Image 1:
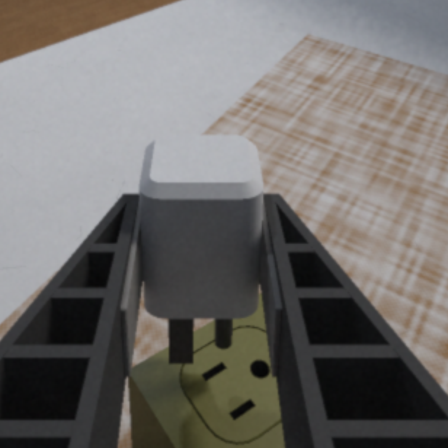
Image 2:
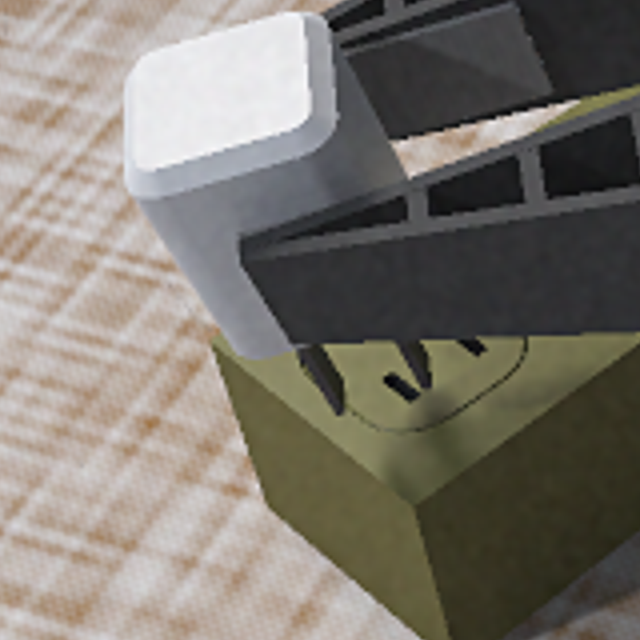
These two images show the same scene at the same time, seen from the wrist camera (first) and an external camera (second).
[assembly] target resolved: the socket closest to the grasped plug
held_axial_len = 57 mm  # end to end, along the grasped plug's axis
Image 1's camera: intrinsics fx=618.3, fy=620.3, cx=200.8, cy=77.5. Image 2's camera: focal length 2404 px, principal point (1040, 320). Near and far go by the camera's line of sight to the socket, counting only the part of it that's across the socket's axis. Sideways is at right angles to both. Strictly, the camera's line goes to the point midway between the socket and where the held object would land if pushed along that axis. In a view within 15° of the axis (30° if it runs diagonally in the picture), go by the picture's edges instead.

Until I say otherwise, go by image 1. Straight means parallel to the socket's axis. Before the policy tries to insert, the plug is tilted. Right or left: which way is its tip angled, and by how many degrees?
Right, 3 degrees
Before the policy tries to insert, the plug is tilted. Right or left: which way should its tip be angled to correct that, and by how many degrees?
Left, 3 degrees
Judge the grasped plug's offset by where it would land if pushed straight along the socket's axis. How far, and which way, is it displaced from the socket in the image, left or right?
12.0 mm left
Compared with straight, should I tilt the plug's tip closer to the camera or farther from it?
Farther from the camera.
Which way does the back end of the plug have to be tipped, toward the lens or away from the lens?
Toward the lens
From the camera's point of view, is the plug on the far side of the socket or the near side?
The far side
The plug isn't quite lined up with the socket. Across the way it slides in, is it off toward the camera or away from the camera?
away
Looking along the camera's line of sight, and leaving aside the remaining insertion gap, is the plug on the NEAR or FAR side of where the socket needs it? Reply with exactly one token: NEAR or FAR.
FAR
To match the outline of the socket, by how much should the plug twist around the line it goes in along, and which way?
Anticlockwise, 34°.
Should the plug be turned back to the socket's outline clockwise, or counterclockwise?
counterclockwise
